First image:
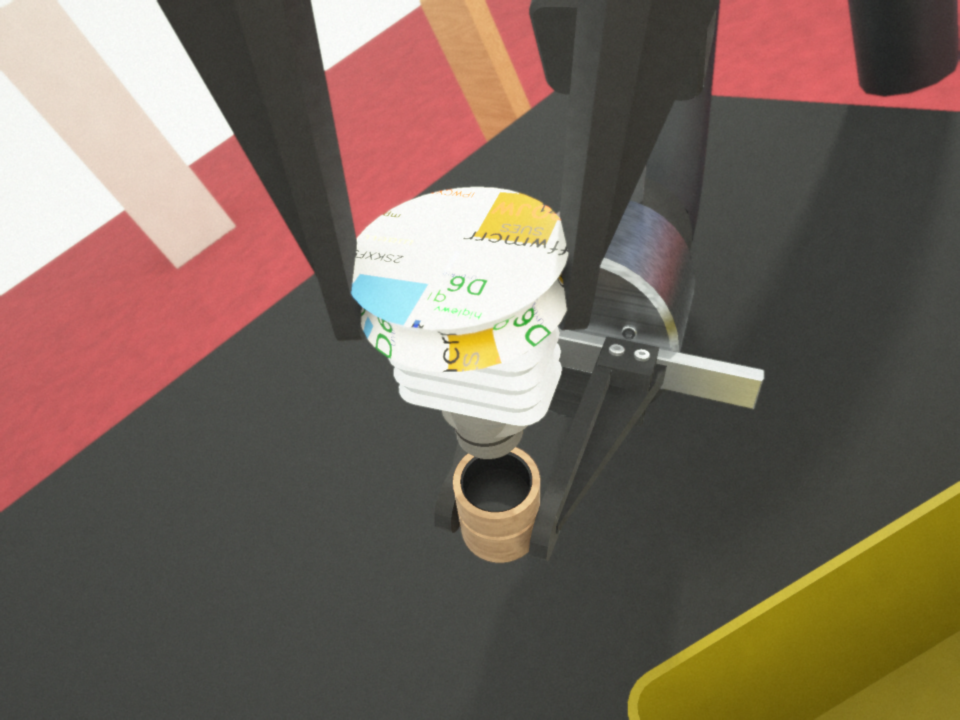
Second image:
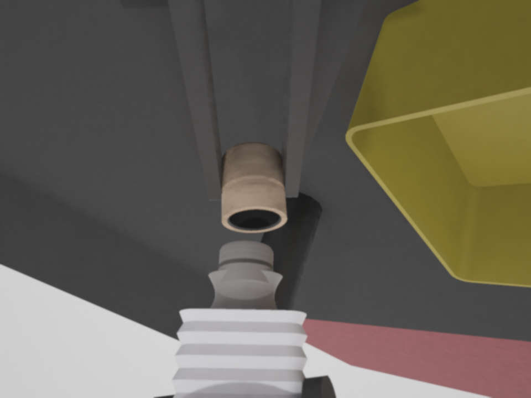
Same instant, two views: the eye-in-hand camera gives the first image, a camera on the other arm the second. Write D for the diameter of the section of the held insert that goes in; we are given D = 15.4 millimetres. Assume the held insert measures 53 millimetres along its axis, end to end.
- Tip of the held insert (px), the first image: (490, 432)
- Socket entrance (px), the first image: (496, 479)
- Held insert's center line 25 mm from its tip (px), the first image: (476, 358)
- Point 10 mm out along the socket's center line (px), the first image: (494, 456)
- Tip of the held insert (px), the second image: (246, 250)
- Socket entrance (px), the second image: (254, 220)
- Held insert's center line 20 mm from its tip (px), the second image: (243, 320)
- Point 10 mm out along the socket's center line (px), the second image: (255, 250)
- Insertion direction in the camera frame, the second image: [-0.05, -0.89, 0.45]
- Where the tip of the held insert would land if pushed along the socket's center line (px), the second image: (245, 214)
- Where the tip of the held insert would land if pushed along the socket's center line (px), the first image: (492, 460)
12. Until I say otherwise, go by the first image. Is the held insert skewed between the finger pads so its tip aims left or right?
Right
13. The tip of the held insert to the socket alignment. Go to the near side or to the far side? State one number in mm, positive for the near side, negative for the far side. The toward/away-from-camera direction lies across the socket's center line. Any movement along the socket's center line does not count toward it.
5.7
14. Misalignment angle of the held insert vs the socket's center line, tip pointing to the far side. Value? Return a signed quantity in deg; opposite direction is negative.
-2.4
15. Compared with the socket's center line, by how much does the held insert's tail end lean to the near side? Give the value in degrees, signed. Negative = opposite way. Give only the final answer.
-2.4
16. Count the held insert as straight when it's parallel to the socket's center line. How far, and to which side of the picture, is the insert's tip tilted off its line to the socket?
3.2° to the right
